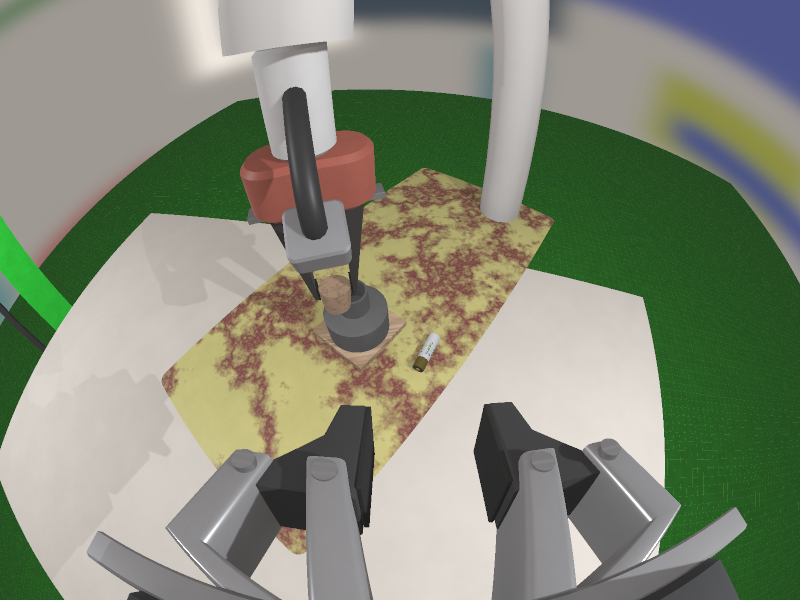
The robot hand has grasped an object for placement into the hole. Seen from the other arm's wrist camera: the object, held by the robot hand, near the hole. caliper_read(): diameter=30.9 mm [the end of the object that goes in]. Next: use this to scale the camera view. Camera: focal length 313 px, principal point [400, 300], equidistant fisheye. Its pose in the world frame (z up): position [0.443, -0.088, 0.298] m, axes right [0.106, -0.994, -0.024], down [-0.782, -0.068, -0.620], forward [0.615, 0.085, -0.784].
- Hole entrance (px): [350, 290]
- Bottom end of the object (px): [337, 304]
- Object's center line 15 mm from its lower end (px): [335, 294]
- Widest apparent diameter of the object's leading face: 27 px
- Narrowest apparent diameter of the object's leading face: 19 px
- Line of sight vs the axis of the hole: 41°
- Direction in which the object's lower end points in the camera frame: [-0.02, 0.70, 0.72]
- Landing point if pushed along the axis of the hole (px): [338, 307]
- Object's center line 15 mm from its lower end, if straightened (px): [335, 295]
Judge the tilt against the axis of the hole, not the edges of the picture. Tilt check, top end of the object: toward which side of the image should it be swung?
Left
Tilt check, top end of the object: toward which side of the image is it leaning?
Right
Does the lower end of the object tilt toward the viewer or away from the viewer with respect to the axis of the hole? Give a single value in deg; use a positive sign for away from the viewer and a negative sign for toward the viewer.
-5
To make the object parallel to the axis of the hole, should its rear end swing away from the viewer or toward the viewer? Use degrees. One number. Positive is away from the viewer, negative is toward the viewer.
-5
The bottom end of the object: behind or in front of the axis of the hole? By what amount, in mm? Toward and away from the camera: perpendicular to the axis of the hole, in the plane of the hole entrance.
17.5 mm in front
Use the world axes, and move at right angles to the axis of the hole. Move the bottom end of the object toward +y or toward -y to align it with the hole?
-y
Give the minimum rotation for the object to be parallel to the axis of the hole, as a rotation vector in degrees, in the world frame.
[-2, -6, 0]
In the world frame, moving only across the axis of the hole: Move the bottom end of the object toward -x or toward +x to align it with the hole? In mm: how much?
23.1 mm +x
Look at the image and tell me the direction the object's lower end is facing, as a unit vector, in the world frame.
[-0.10, 0.03, -0.99]
